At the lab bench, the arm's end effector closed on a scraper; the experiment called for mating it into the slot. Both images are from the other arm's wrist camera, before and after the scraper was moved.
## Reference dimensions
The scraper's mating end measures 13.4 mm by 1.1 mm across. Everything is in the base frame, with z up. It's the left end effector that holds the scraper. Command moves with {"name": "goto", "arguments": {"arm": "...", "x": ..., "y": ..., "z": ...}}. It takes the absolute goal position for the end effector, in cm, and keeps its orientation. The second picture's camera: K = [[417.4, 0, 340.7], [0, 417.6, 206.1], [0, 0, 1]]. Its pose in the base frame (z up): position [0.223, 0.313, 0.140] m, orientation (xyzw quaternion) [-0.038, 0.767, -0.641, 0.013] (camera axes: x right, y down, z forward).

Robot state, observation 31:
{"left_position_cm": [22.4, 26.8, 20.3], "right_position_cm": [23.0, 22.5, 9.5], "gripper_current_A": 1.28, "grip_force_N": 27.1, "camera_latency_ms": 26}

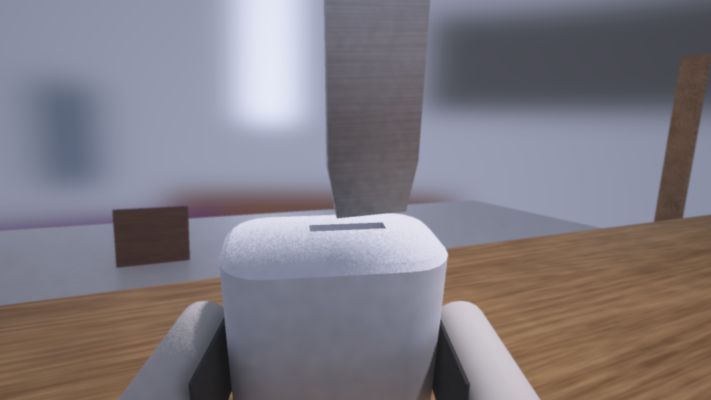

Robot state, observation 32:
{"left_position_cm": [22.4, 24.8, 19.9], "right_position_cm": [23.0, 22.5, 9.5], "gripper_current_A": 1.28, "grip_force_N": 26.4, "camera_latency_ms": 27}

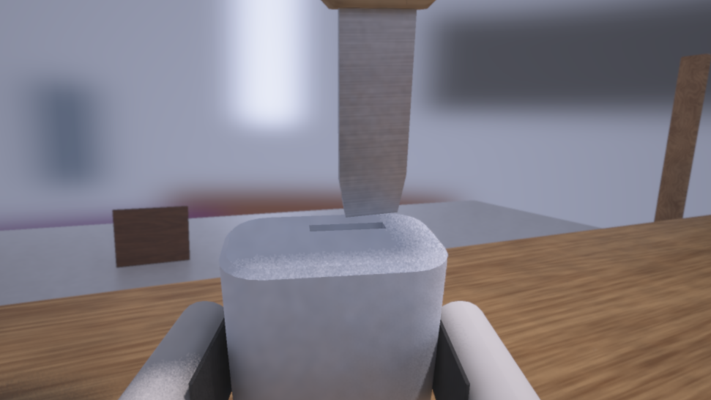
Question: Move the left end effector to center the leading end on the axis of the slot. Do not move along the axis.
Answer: {"name": "goto", "arguments": {"arm": "left", "x": 22.9, "y": 24.7, "z": 19.9}}
